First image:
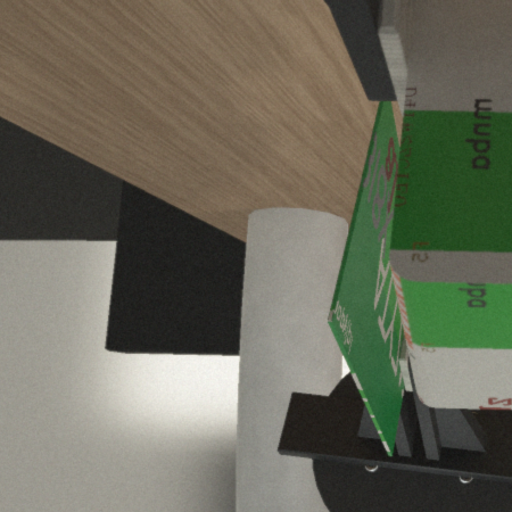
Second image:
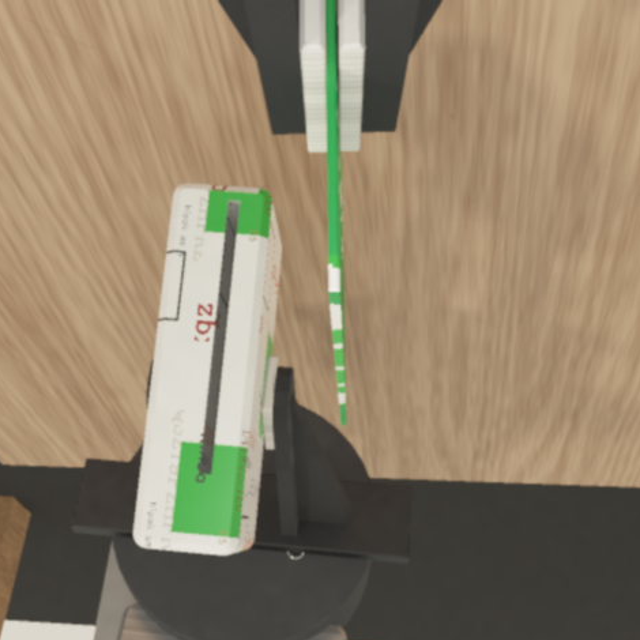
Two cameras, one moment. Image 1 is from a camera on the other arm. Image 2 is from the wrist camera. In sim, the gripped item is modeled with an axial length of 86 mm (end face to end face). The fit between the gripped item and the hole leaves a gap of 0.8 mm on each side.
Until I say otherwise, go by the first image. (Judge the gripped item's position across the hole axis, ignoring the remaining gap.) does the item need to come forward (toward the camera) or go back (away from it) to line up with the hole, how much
forward, 12.3 mm

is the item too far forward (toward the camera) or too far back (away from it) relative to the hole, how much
too far back, 12.3 mm

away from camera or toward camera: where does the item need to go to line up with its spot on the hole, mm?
toward camera, 12.3 mm

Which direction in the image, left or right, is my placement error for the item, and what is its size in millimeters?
Left, 21.7 mm

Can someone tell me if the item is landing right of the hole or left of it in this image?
It's landing left of it.

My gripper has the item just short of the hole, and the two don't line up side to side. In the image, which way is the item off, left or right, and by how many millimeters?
Left, 21.7 mm
